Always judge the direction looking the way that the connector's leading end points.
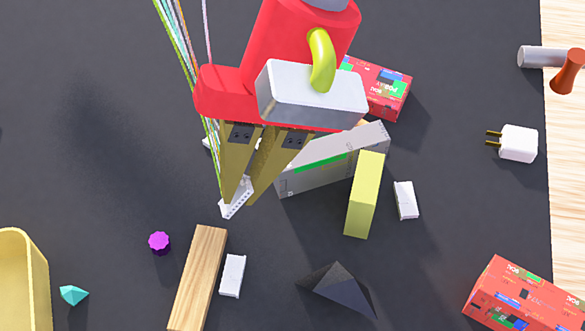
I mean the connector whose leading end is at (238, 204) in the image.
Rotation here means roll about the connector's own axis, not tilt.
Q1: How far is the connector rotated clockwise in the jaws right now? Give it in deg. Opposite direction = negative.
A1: -18.5
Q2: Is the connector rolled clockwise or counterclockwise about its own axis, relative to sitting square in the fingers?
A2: counterclockwise
